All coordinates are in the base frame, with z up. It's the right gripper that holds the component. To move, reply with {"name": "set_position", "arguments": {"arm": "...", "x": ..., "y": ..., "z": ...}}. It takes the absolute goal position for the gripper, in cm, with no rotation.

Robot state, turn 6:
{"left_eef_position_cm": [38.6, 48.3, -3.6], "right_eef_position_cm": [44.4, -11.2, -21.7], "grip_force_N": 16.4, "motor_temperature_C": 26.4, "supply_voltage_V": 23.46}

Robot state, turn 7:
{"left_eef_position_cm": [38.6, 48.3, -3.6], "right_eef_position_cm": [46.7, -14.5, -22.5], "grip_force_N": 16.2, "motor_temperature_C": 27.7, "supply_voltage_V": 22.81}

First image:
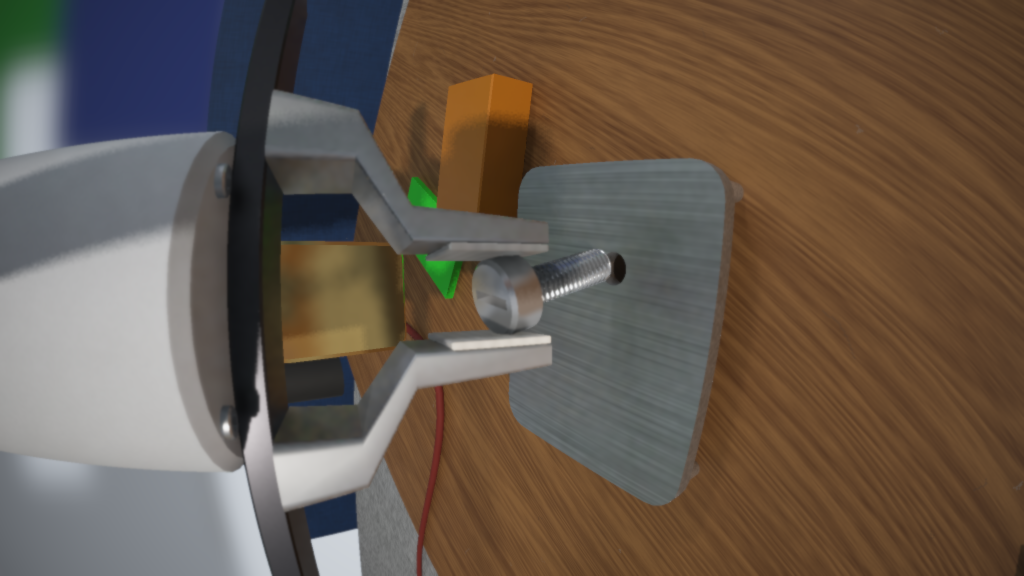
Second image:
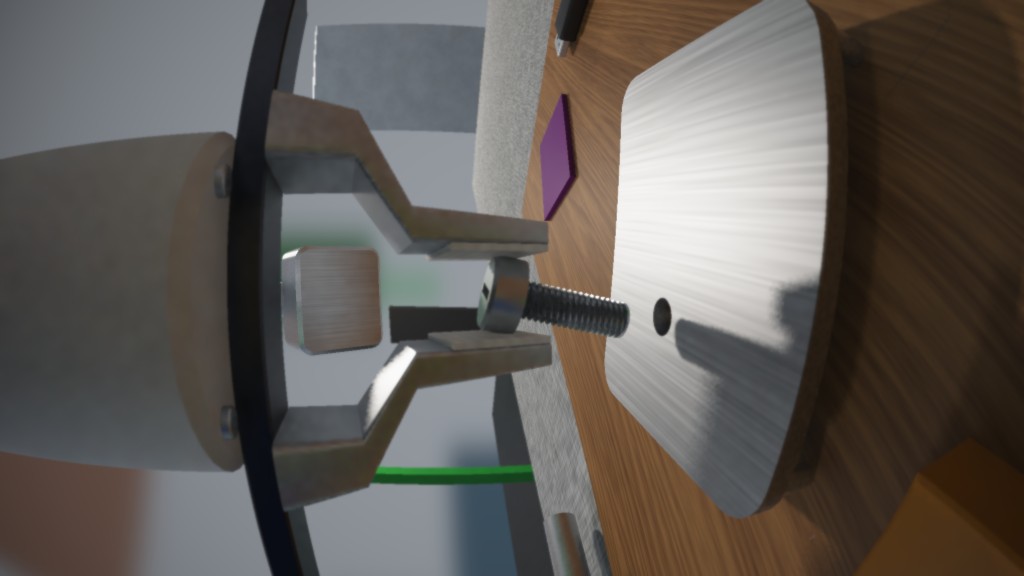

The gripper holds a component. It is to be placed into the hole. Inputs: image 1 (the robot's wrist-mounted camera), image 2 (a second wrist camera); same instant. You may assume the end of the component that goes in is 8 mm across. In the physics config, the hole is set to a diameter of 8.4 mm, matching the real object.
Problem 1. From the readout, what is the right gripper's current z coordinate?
-22.5
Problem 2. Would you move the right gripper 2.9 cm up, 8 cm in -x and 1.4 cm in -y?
{"name": "set_position", "arguments": {"arm": "right", "x": 38.7, "y": -15.9, "z": -19.6}}
